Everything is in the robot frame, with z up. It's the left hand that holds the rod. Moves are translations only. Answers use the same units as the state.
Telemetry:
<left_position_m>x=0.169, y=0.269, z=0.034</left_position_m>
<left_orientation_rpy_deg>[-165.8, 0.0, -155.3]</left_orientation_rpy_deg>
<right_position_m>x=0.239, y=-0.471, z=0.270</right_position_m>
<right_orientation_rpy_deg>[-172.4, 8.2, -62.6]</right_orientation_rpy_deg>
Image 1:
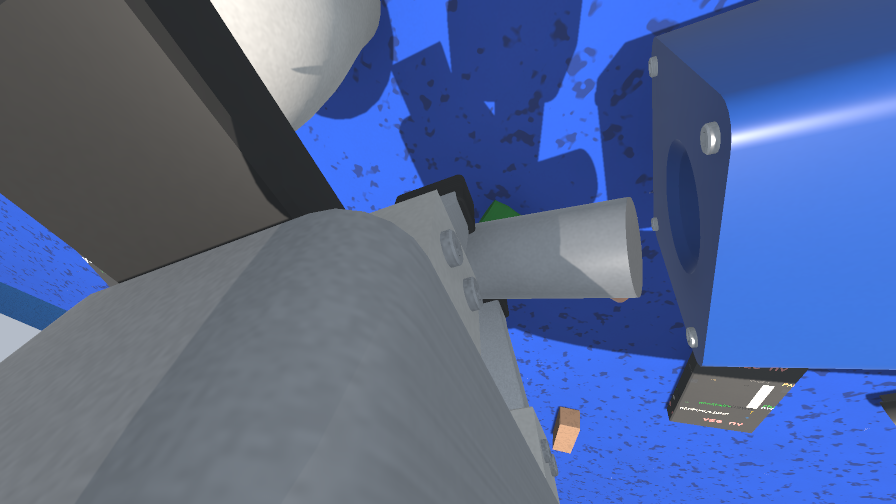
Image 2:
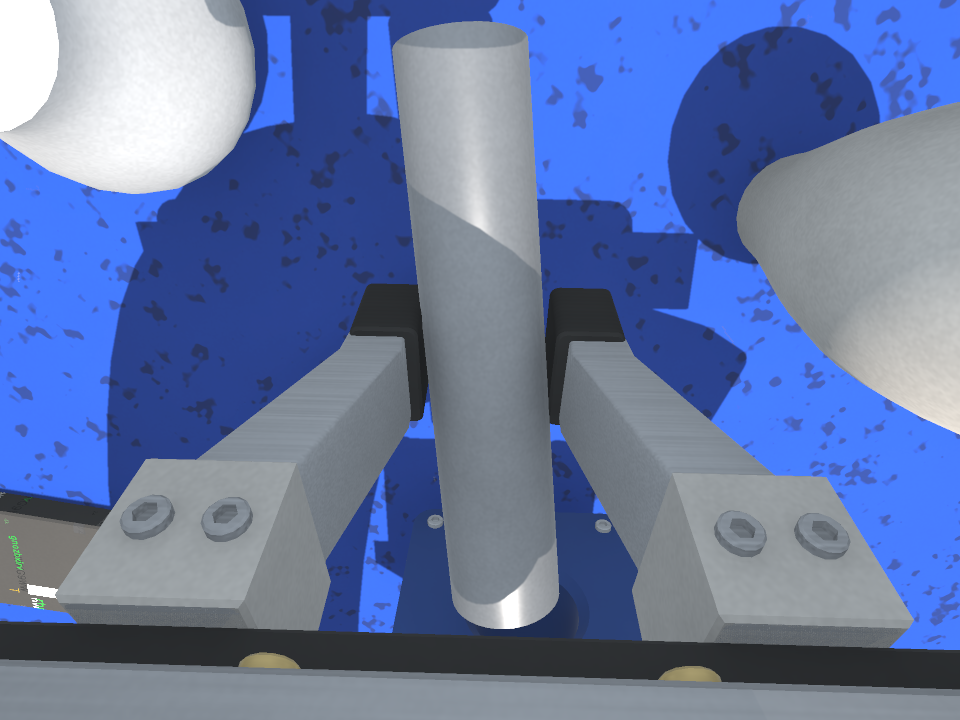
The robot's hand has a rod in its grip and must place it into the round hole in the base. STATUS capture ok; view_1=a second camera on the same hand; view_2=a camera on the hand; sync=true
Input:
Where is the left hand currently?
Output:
x=0.169, y=0.269, z=0.034
